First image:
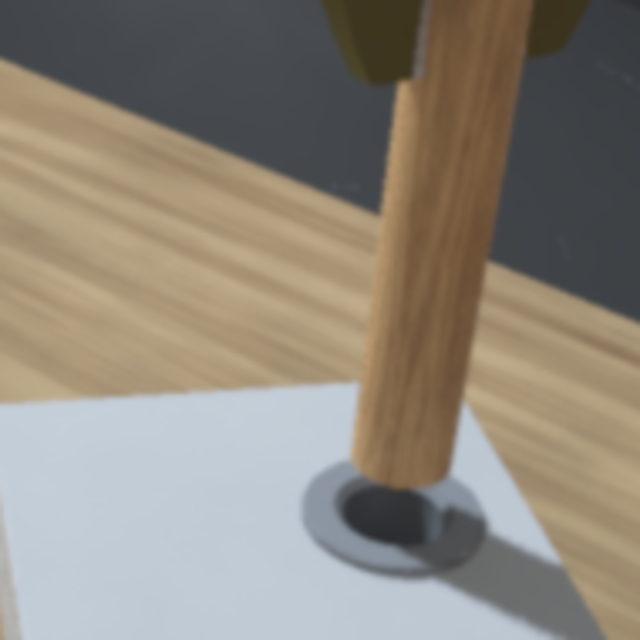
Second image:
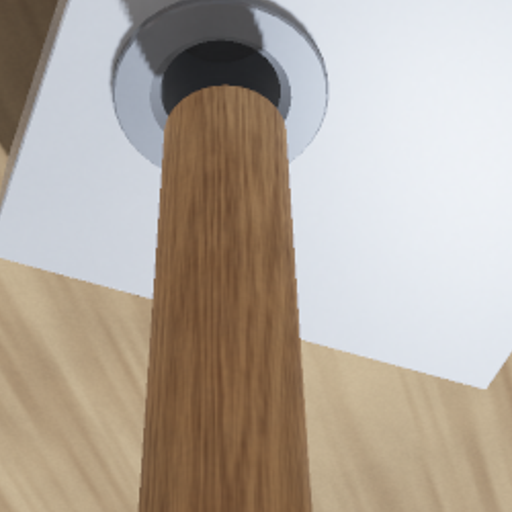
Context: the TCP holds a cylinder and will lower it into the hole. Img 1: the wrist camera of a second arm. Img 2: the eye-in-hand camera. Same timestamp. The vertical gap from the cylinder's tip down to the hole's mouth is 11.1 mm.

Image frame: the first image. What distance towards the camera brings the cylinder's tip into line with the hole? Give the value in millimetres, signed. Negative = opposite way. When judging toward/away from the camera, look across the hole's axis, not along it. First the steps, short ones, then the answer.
The first image: tip at (401, 458), hole at (394, 508)
The second image: tip at (225, 137), hole at (220, 98)
Let g be the gap along the axis, d the offset away from the first image's camera, and s the offset to the right in the first image
s ≈ -0.1 mm
In the first image it looks 8.4 mm out along the axis: 0.8 g + 0.6 d = 8.4
In the second image it looks 0.7 mm across the axis (right is positive): -0.67 d - 0.74 s = 0.7
Solving: g = 11.2 mm, d = -0.9 mm
Answer: -0.9
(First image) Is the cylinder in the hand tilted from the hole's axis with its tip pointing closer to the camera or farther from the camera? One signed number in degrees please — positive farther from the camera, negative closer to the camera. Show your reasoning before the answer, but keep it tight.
Tip at (401, 458)
50 mm back along its center line: (442, 186)
If it were straight, that would be at (442, 186)
The difference has a component of 0.0 px farther from the camera
At about 2.84 px/mm, that's 0.0 / 2.84 = 0.0 mm
Its back end leans asin(0.0 / 50) = 0° that way
Answer: 0
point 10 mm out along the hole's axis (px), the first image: (401, 460)
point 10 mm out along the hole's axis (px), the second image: (220, 136)
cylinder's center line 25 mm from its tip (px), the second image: (225, 252)
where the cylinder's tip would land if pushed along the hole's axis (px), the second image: (225, 94)
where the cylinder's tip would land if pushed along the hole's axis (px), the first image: (392, 511)
